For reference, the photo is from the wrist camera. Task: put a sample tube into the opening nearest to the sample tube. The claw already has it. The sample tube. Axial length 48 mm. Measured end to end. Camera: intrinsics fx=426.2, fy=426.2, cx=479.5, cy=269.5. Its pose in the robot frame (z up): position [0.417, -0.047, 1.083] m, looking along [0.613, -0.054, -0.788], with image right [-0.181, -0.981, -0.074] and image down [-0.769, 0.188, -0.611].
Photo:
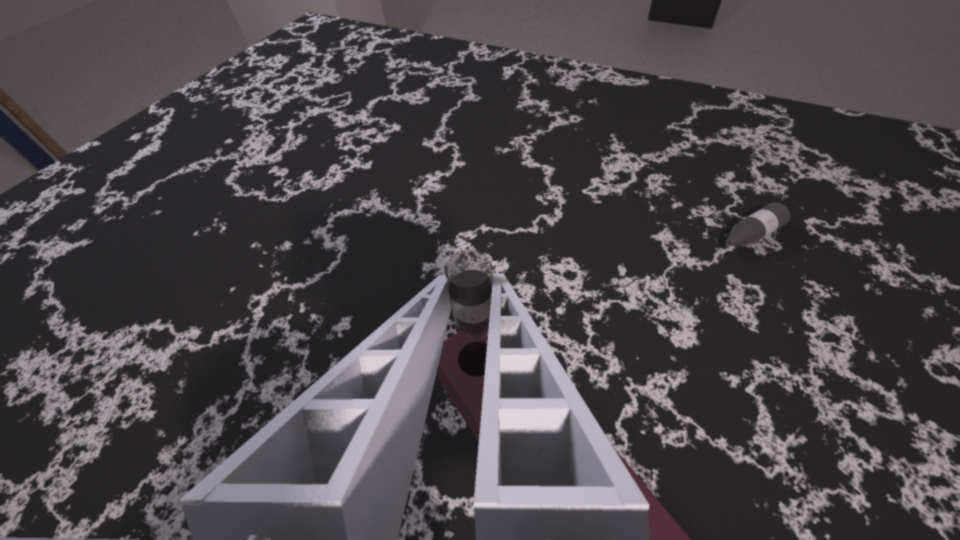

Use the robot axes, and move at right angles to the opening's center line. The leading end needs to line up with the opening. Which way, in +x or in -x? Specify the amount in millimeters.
-x, 1 mm
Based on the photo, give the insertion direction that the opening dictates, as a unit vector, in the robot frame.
[0.00, 0.00, -1.00]
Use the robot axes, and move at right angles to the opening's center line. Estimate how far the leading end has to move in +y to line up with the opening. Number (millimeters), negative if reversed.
+2
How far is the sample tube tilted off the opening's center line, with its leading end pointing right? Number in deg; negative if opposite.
-1
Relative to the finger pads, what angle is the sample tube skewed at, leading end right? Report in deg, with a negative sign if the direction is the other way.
0
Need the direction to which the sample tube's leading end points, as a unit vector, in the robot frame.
[0.00, 0.01, -1.00]
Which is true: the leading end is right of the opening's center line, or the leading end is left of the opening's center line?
Right
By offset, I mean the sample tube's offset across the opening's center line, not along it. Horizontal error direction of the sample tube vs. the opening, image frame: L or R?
R
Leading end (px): (477, 334)
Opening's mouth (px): (476, 358)
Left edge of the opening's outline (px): (457, 361)
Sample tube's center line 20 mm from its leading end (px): (474, 310)
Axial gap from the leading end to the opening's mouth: 22 mm
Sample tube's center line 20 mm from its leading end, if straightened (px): (473, 310)
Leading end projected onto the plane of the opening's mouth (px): (480, 356)
